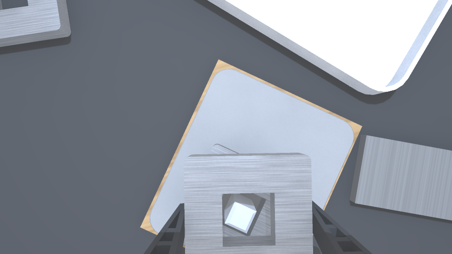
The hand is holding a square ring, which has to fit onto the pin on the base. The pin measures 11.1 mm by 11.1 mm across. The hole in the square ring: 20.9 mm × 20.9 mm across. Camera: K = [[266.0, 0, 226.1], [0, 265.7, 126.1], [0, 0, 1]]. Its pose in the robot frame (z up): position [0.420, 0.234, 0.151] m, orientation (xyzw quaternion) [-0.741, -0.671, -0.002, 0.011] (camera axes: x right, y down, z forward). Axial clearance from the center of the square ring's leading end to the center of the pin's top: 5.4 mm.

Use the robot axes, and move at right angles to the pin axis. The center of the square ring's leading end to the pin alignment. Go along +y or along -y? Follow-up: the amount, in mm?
-y, 2.5 mm
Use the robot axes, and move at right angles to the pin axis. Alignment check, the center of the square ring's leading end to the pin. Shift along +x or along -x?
+x
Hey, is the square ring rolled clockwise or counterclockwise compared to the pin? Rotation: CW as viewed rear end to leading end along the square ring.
counterclockwise
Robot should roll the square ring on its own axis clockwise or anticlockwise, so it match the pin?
clockwise
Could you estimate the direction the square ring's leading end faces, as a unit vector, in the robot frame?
[0.00, 0.00, -1.00]
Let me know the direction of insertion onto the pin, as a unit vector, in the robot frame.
[0.00, 0.00, -1.00]
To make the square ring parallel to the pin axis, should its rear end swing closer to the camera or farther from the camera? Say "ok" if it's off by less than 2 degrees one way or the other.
ok
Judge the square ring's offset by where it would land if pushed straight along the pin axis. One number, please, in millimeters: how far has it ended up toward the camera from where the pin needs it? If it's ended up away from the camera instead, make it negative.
+4.0 mm
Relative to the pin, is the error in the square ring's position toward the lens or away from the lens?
Toward the lens
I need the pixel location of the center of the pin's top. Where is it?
(240, 218)
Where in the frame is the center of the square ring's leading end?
(246, 211)
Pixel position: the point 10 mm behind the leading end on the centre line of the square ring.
(248, 219)
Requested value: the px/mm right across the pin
2.2
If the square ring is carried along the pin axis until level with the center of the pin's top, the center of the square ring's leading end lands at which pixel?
(245, 208)
